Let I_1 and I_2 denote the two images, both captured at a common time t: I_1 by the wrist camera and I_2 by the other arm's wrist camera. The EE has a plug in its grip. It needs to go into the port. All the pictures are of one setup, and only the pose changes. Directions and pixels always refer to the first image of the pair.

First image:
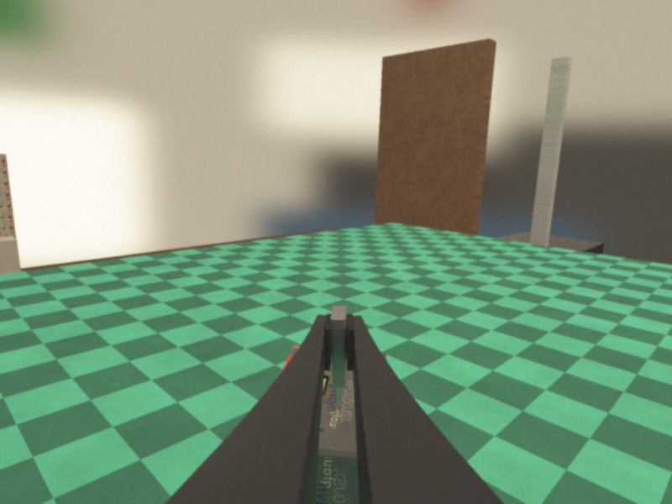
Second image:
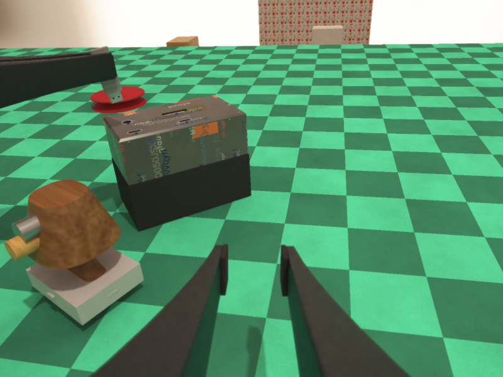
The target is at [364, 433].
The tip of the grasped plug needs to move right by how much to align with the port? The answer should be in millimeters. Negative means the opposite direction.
10
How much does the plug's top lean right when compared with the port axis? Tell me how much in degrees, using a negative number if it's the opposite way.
-1.9
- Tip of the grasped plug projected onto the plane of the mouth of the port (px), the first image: [338, 440]
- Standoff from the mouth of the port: 19 mm

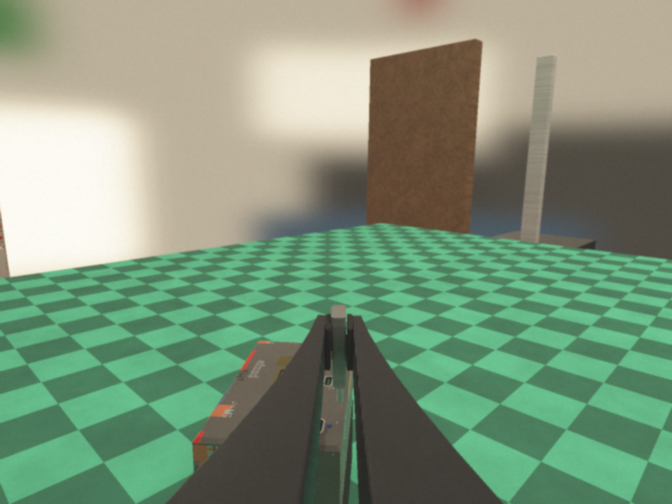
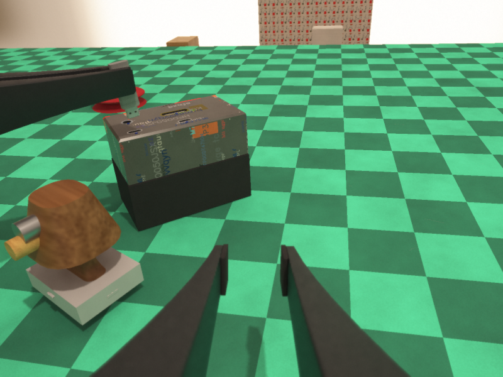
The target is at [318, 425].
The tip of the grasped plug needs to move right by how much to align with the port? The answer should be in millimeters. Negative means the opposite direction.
-8
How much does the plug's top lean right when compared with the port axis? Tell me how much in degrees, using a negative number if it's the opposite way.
-1.5
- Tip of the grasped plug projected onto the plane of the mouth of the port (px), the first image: [339, 427]
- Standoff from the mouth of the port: 13 mm

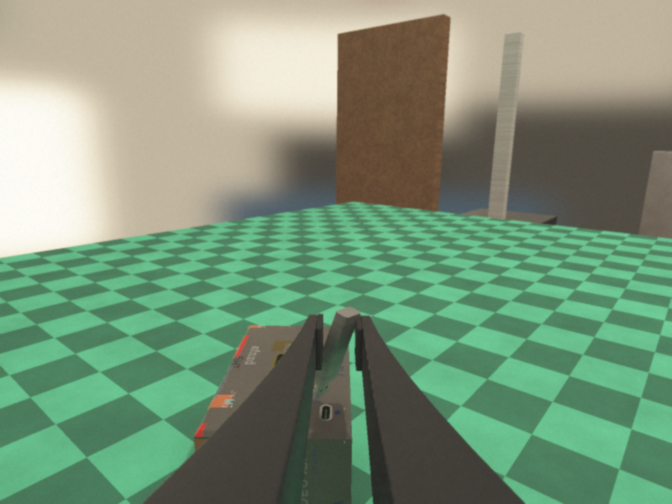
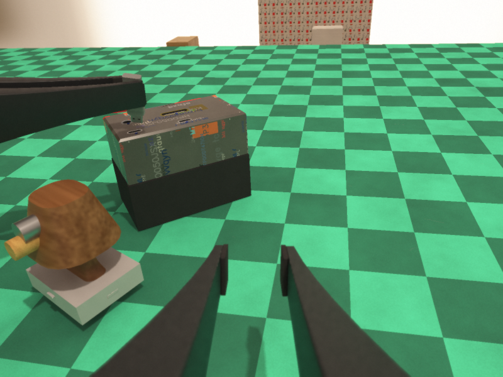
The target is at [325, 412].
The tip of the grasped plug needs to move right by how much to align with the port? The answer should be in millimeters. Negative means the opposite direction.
3
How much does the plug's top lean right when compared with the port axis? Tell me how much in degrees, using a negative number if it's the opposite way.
17.8
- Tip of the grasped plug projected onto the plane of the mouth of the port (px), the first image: [318, 406]
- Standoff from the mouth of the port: 5 mm

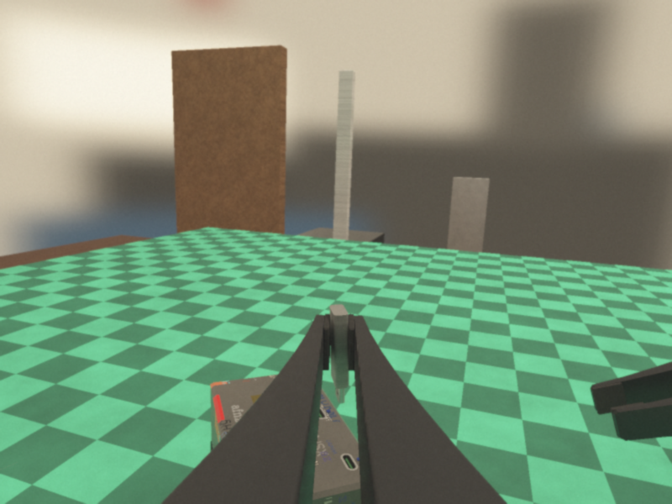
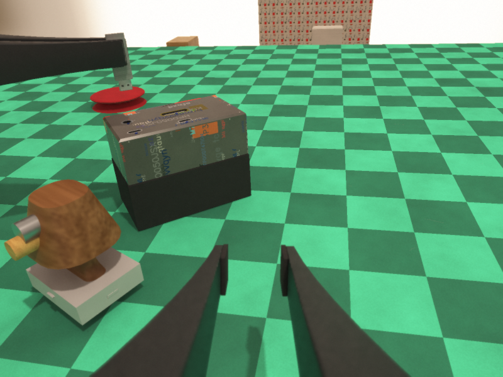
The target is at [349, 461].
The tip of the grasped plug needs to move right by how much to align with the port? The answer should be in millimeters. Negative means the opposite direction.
5
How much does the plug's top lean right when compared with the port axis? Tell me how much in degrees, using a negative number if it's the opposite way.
-3.1
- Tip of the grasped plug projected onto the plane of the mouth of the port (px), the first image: [337, 462]
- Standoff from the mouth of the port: 28 mm
